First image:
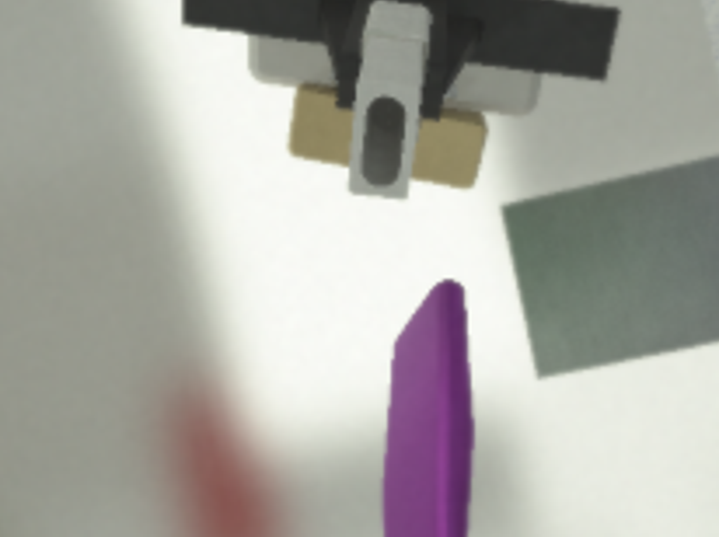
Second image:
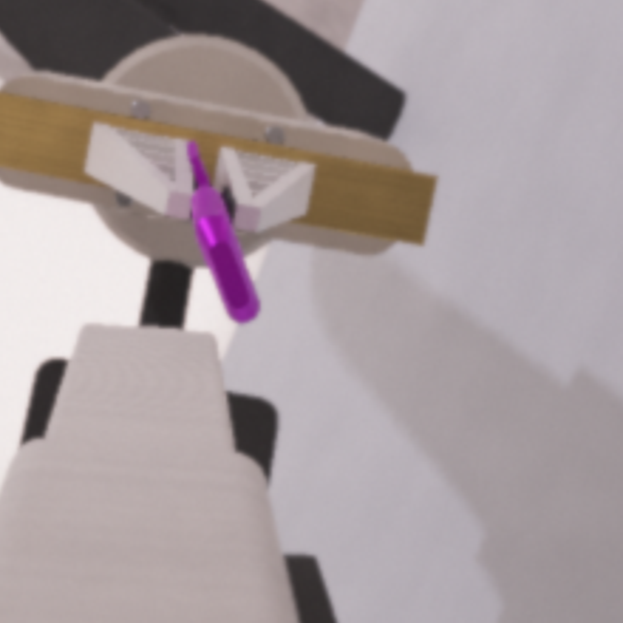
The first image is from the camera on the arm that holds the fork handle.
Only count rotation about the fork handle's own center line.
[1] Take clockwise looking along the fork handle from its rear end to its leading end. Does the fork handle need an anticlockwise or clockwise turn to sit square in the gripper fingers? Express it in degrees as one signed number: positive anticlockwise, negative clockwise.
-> +32
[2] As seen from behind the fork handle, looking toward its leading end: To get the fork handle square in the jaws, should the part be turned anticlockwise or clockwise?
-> anticlockwise
